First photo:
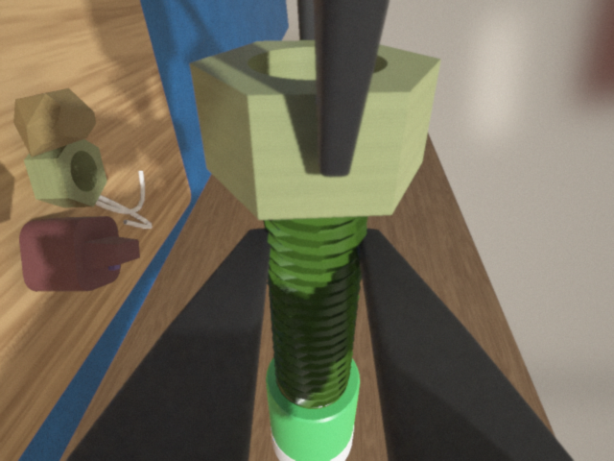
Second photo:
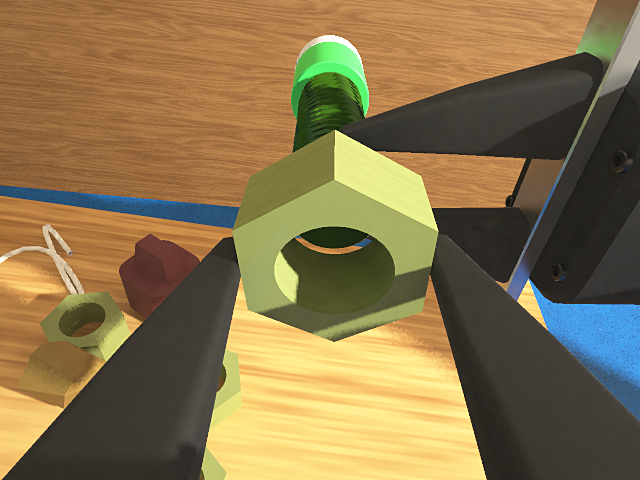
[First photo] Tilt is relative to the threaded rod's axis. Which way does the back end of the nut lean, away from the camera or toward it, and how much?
Away from the camera, 2 degrees.
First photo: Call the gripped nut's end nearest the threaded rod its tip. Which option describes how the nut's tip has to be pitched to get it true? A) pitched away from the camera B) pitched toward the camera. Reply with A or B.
A
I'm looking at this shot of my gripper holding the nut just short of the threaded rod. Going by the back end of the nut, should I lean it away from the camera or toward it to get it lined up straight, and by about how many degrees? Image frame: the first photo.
Toward the camera, 2°
